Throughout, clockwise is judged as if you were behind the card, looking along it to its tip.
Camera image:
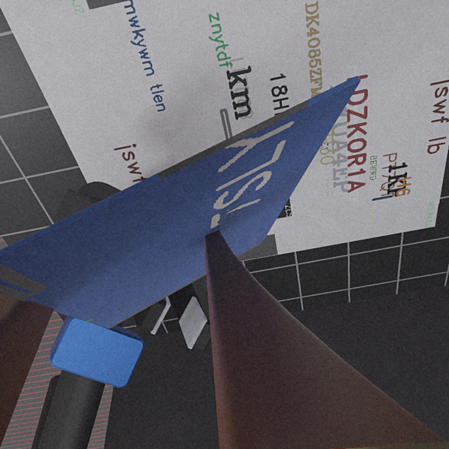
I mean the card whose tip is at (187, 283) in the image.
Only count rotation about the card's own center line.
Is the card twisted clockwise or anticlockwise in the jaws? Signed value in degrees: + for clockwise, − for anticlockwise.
-28
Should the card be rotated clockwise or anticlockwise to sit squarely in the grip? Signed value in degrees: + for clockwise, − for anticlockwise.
28
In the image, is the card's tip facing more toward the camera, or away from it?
Away
